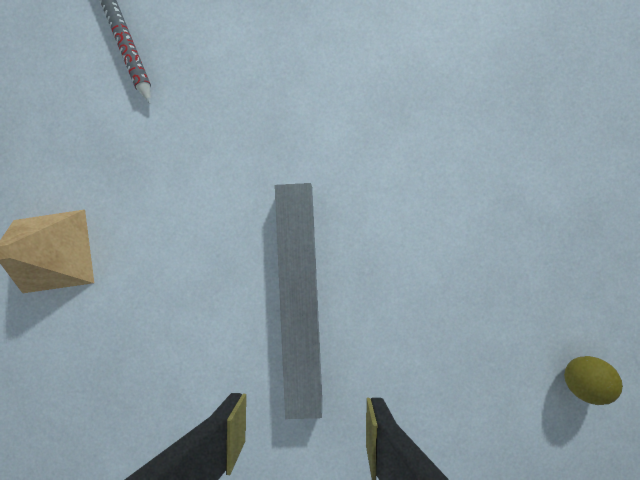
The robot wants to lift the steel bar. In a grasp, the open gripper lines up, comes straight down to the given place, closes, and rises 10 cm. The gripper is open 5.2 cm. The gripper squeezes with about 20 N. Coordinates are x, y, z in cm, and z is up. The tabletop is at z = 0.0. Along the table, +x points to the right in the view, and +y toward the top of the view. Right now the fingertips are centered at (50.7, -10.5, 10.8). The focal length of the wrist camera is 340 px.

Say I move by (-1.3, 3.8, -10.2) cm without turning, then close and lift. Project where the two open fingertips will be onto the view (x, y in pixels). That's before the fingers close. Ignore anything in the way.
(263, 296) and (334, 297)

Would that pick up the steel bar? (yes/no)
yes

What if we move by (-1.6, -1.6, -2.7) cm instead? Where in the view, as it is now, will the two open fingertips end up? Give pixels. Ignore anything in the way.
(227, 421) and (328, 424)

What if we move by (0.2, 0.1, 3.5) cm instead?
(227, 465) and (384, 471)

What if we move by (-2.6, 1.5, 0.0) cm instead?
(188, 380) and (306, 384)

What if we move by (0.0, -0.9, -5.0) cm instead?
(267, 390) and (357, 393)

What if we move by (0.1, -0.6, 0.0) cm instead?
(249, 432) and (369, 436)

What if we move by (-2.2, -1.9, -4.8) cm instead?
(228, 407) and (318, 410)

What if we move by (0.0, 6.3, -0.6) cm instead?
(250, 270) and (364, 273)
